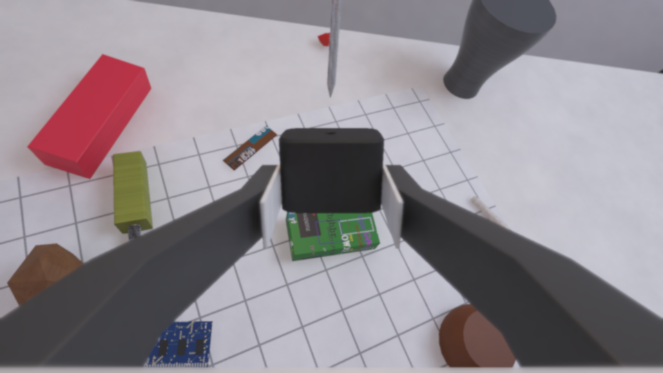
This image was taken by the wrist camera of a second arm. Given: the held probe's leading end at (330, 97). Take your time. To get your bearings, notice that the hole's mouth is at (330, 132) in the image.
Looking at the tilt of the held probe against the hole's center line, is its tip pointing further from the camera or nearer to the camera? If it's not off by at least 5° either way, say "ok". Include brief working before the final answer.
If it were straight, the held probe would be seen about 83° from end-on
It's seen about 82° from end-on
Its tail end leans 83 - 82 = 1° nearer to the camera, so its tip points further from the camera
Final answer: ok
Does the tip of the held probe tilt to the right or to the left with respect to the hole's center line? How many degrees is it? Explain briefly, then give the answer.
Tip at (330, 97)
20 mm back along its center line: (334, 29)
If it were straight, that would be at (330, 29)
The difference has a component of 4.5 px to the right
At about 3.35 px/mm, that's 4.5 / 3.35 = 1.3 mm
Its tail end leans asin(1.3 / 20) = 4° that way, so its tip points to the left
Final answer: left, 4°
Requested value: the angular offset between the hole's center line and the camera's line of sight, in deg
78°
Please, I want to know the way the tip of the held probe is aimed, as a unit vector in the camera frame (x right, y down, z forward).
[-0.07, 0.93, 0.36]
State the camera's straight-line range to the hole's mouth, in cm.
12.7 cm
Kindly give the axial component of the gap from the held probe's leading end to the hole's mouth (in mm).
11.7 mm
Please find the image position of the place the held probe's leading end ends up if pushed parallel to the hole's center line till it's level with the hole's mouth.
(330, 133)
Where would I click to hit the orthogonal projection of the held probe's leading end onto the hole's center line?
(330, 96)
